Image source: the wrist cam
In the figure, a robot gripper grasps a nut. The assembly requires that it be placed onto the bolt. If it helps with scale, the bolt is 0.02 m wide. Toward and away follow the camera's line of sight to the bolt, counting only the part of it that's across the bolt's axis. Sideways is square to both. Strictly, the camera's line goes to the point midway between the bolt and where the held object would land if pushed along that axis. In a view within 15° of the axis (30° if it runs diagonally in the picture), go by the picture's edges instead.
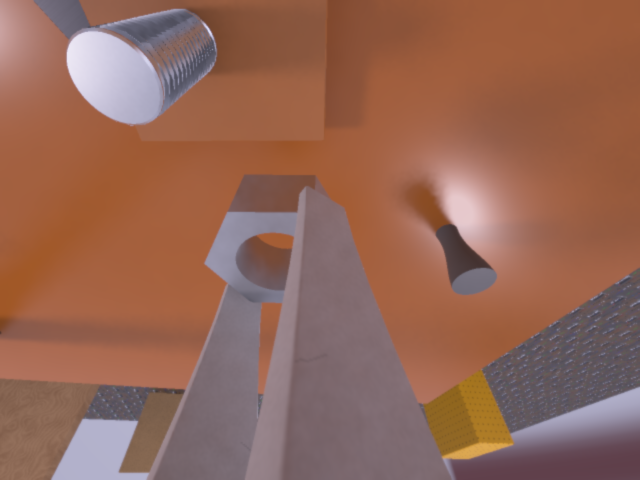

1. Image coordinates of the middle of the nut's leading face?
(284, 223)
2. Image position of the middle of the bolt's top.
(115, 82)
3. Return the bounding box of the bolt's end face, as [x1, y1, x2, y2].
[67, 31, 159, 123]
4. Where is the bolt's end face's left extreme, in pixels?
(67, 52)
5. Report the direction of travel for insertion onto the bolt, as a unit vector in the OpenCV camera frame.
[-0.03, -0.68, 0.73]
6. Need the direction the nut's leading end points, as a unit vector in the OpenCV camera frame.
[0.01, -0.66, 0.75]
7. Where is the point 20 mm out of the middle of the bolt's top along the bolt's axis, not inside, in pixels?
(54, 113)
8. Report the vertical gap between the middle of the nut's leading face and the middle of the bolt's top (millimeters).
5.9
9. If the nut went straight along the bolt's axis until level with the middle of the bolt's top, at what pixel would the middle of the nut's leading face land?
(286, 211)
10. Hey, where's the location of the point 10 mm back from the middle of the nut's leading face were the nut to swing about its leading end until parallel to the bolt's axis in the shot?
(282, 246)
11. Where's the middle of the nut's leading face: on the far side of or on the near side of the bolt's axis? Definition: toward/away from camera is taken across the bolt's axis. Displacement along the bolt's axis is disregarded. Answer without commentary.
Far side
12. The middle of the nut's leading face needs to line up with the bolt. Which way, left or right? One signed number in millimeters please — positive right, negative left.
-49.5
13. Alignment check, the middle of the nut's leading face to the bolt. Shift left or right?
Left
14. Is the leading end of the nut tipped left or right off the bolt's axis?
Right
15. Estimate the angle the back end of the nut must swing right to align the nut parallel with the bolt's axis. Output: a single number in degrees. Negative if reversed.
+3
